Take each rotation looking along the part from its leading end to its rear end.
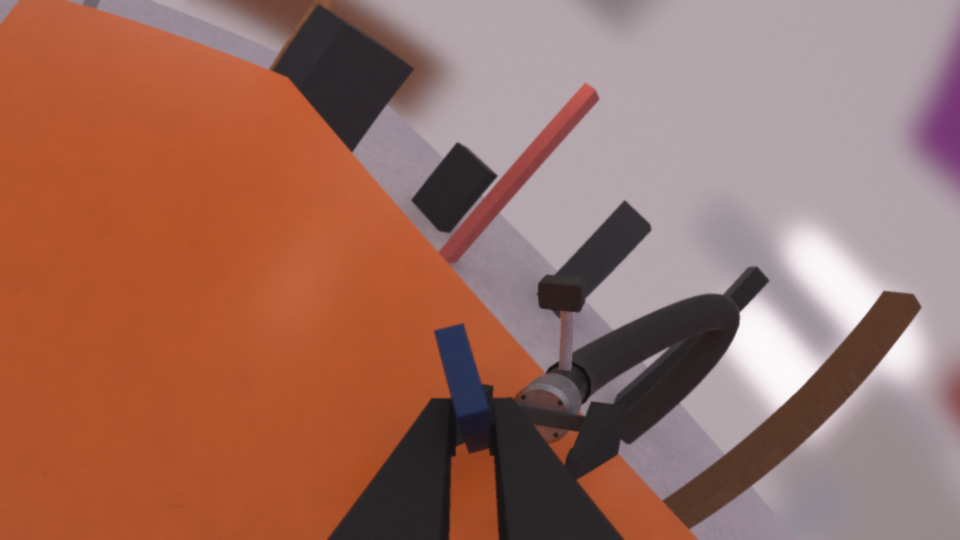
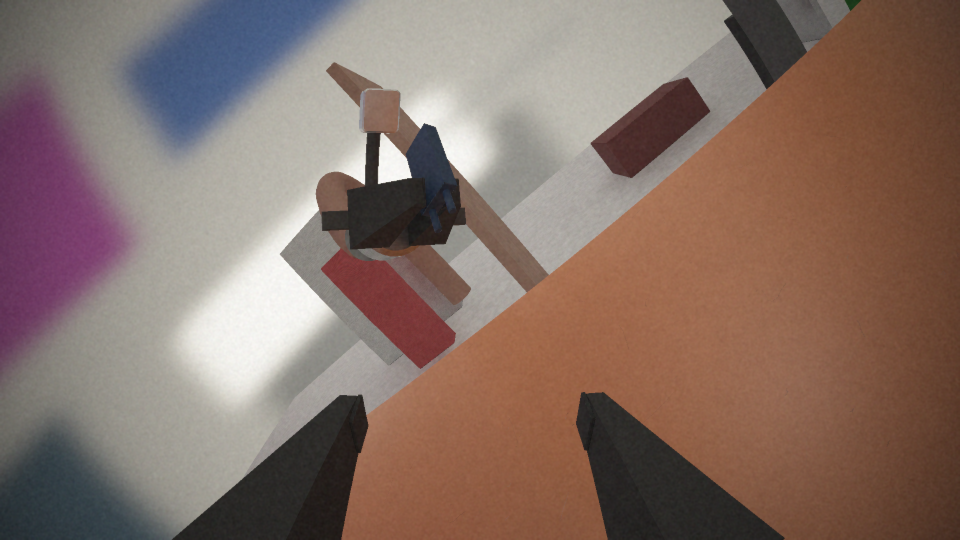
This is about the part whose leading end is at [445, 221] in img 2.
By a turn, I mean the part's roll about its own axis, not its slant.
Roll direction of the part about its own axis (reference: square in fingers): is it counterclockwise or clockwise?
clockwise
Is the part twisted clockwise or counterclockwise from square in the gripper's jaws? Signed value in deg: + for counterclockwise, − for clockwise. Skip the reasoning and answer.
-15
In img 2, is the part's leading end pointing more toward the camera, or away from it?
toward
